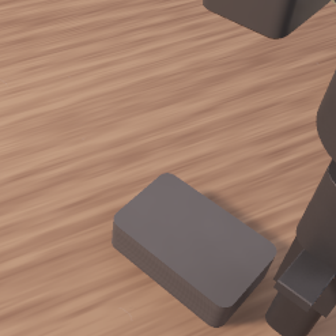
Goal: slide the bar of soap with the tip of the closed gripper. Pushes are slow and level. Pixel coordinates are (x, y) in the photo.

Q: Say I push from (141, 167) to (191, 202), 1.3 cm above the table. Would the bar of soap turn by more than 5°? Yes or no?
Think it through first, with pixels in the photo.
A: In the photo, it goes mostly right.
The center of mass is at (190, 245).
The push's line passes above the center of mass.
Pushing right, above the center of mass, turns it clockwise.
Answer: Yes
